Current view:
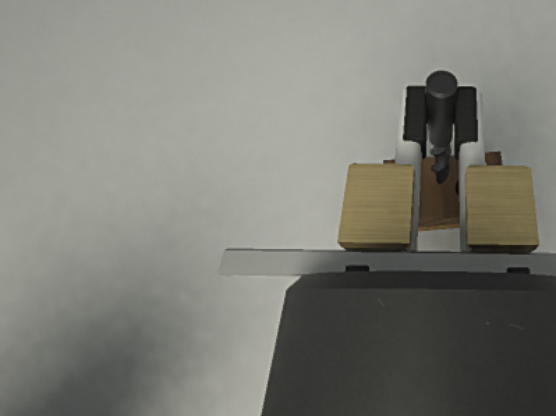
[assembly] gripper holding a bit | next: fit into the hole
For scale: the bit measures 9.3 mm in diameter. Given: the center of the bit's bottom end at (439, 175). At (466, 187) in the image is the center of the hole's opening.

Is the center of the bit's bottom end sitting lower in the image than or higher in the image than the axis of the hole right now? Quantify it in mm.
5.0 mm higher
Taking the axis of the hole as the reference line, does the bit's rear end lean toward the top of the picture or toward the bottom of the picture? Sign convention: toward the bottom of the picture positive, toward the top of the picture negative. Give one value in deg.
-1
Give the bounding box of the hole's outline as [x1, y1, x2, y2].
[455, 176, 478, 199]
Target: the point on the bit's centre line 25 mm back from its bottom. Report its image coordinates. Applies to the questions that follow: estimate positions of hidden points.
(440, 159)
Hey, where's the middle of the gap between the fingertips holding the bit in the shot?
(441, 98)
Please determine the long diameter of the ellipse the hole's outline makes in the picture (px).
24
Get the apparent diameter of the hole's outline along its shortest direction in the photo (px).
23
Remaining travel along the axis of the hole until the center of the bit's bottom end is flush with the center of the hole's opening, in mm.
Can't tell exactly from nearly end-on: about 0 to 8 mm. A look from the side would help.
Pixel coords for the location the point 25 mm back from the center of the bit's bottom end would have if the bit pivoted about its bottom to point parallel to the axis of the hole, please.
(439, 160)
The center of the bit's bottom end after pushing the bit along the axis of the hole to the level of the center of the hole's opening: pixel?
(439, 177)
